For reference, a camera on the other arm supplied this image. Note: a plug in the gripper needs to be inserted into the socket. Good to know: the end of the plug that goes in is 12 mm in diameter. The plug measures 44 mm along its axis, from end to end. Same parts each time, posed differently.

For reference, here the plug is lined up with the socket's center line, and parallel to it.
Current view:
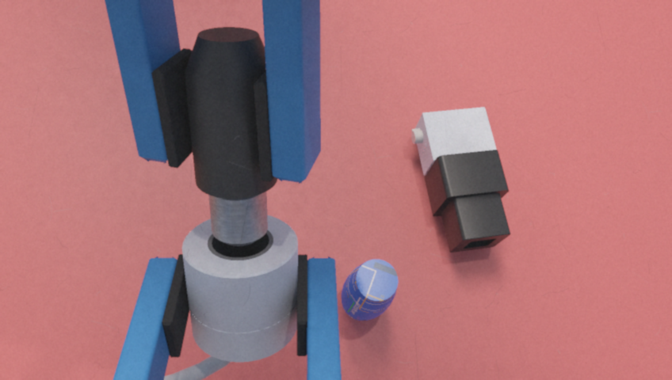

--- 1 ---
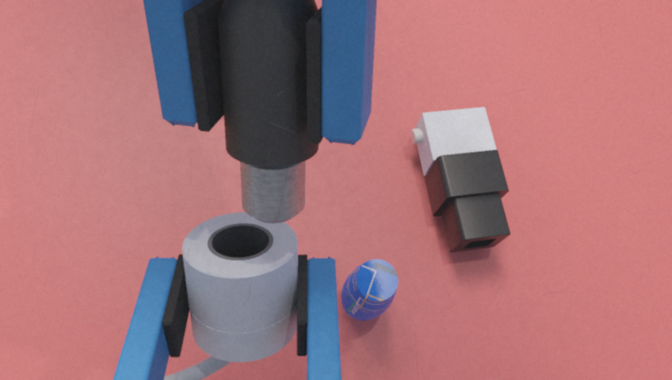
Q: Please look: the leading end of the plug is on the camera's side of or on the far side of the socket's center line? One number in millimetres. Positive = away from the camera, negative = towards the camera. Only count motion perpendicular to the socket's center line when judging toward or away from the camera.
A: -10.6
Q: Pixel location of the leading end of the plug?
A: [273, 211]

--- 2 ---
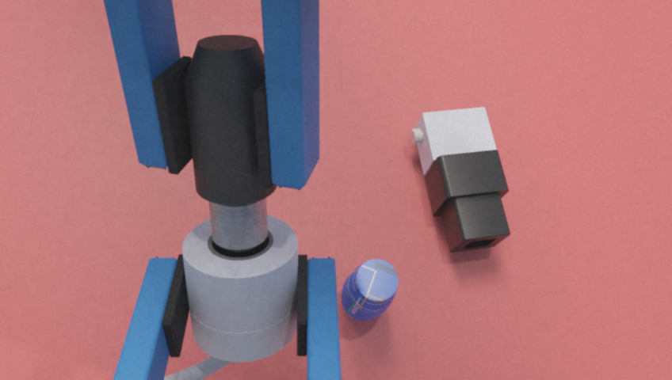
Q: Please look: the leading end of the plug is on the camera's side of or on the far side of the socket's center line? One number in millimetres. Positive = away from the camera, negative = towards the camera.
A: 0.0
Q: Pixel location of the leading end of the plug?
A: [240, 240]
